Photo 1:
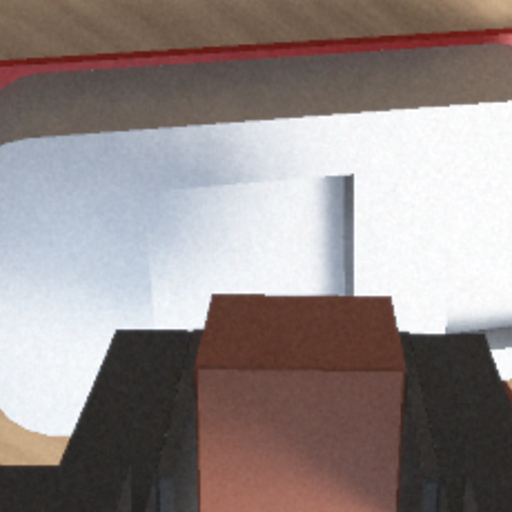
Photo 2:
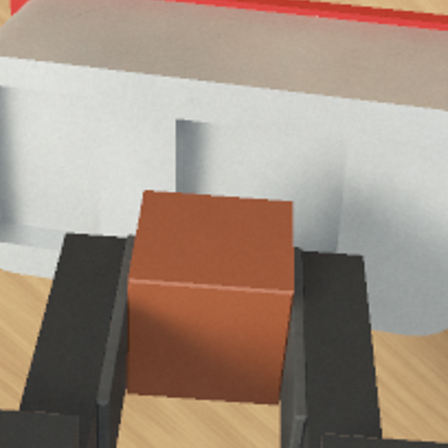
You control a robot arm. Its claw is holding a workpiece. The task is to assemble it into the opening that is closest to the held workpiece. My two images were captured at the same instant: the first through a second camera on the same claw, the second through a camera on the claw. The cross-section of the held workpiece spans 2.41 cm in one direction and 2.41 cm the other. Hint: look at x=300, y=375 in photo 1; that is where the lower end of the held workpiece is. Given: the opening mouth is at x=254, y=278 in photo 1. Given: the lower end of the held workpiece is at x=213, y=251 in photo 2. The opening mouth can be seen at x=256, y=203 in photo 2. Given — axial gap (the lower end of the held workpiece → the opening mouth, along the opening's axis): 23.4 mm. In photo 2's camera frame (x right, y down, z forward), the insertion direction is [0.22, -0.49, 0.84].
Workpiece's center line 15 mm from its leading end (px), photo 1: x=299, y=428
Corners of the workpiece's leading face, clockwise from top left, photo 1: x=211, y=292, x=391, y=295, x=384, y=453, x=213, y=451
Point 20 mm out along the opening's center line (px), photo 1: x=274, y=339
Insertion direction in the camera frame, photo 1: [-0.21, -0.40, 0.89]
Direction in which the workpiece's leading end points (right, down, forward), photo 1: [-0.02, -0.33, 0.94]
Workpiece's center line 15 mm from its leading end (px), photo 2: x=209, y=312
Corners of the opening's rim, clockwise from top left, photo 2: x=175, y=118, x=348, y=140, x=333, y=284, x=175, y=260
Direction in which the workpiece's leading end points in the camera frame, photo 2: [0.04, -0.58, 0.81]
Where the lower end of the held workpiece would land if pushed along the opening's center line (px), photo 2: x=242, y=183
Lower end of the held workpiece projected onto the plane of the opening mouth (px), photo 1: x=274, y=299
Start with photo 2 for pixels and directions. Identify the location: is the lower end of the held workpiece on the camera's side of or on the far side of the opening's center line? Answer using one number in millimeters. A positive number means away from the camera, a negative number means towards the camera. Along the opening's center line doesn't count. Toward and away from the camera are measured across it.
-3
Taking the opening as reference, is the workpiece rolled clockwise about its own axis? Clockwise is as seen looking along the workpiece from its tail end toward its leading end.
Yes
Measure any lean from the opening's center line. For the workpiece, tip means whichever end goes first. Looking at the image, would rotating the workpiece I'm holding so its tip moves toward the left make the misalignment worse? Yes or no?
Yes
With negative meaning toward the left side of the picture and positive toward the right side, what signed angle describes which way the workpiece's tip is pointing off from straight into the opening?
-11°
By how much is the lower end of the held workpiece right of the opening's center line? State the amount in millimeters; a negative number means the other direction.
-4
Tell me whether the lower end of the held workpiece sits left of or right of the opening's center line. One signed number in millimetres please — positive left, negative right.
+4
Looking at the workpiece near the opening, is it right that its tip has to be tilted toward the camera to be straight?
No
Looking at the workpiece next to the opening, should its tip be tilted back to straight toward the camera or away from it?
Its tip should be tilted back away from the camera.
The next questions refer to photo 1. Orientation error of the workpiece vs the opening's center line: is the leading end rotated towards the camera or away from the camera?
Away
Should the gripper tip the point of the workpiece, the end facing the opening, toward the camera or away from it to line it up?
Toward the camera
